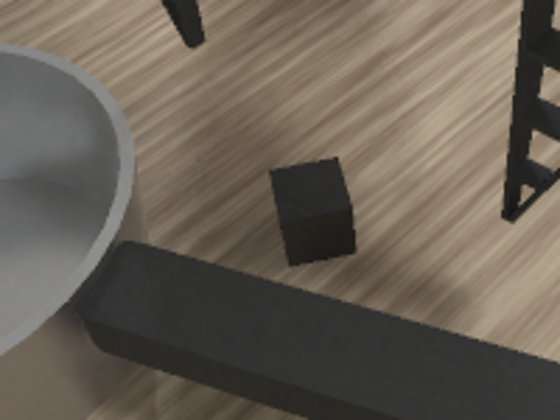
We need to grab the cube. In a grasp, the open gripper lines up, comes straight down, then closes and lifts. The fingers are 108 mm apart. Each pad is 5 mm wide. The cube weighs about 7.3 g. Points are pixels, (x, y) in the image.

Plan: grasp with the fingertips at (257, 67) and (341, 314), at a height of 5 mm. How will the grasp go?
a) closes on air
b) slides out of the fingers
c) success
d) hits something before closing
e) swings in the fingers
c
